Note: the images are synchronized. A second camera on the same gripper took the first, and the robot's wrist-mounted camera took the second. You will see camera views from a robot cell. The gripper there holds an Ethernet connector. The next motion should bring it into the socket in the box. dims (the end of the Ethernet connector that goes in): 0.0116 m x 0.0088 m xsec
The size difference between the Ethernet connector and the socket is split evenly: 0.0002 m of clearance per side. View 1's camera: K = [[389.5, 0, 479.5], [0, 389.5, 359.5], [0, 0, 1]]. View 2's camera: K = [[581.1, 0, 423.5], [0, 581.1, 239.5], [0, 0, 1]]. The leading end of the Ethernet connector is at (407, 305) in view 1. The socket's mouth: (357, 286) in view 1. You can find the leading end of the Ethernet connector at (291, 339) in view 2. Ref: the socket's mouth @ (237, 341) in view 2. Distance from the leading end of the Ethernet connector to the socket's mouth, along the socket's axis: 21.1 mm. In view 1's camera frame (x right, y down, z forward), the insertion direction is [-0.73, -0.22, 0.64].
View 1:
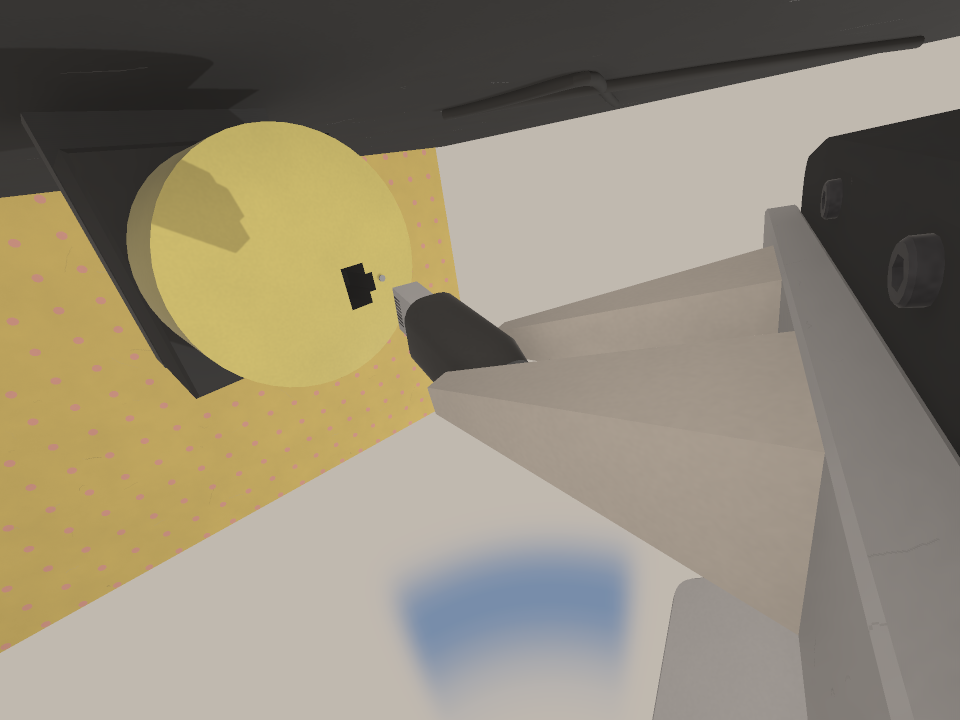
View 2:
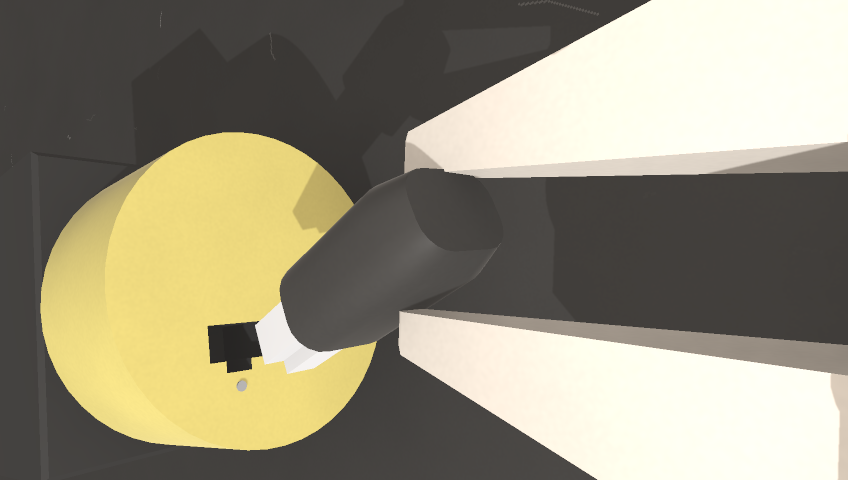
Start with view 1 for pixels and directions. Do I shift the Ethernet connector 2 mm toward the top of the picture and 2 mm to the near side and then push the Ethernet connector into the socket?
Not yet. Tilt the Ethernet connector's rear end 16° toward the top of the picture and 11° to the far side, pivoting on its tip. Then make that move, and push it straight in.

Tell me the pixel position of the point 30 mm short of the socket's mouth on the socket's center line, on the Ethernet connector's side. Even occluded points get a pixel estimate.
(424, 298)

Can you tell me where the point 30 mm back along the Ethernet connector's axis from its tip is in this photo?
(466, 358)

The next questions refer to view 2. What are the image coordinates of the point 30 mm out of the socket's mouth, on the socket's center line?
(340, 327)

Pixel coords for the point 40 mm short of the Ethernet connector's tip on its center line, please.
(433, 226)

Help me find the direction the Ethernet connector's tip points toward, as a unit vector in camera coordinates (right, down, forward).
[-0.58, 0.46, 0.67]

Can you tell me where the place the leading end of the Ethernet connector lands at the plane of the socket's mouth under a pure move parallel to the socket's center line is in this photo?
(223, 348)

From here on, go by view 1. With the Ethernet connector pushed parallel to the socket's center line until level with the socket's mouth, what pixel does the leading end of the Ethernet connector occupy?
(363, 295)
